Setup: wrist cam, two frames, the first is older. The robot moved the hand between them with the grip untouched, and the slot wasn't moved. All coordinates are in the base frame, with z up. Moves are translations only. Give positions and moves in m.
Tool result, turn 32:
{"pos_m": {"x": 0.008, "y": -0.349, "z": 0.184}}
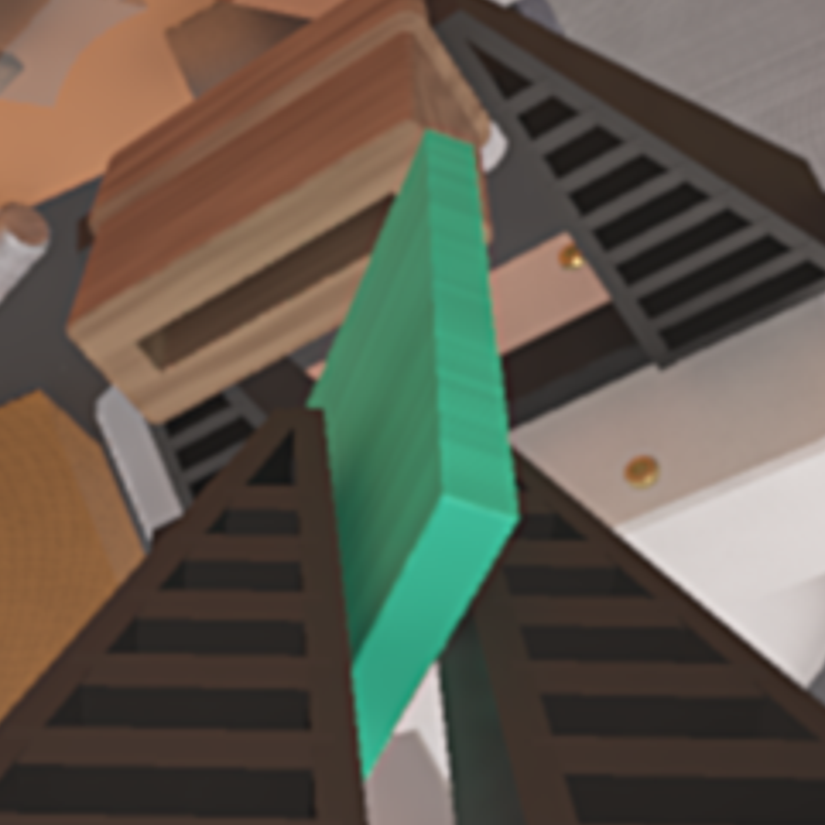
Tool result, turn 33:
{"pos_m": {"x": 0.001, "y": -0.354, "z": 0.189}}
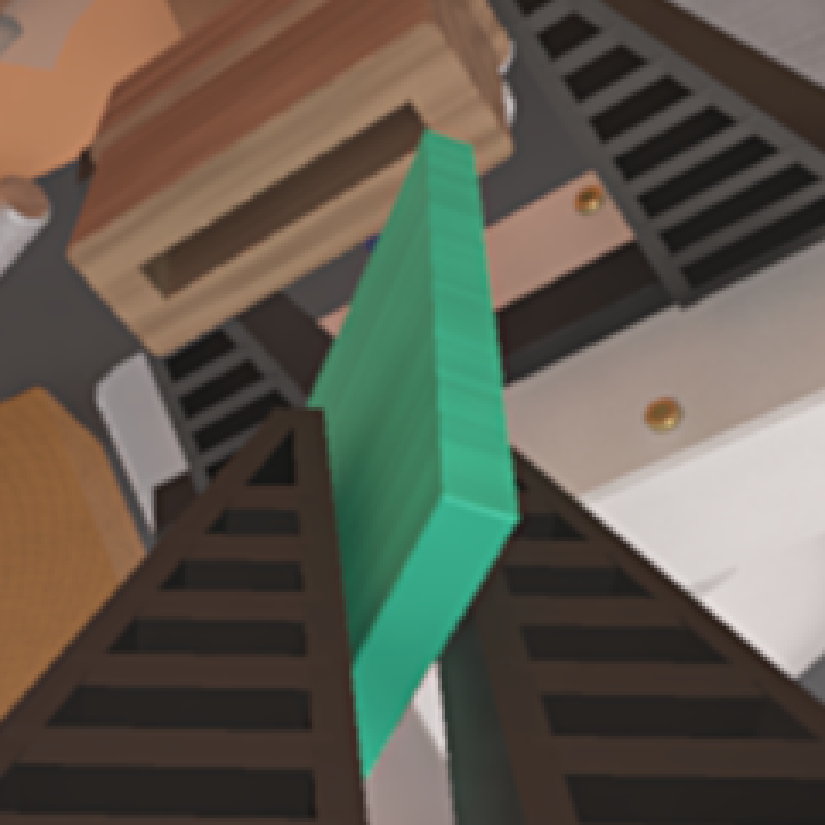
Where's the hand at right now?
{"x": 0.001, "y": -0.354, "z": 0.189}
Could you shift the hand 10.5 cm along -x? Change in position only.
{"x": -0.105, "y": 0.000, "z": 0.000}
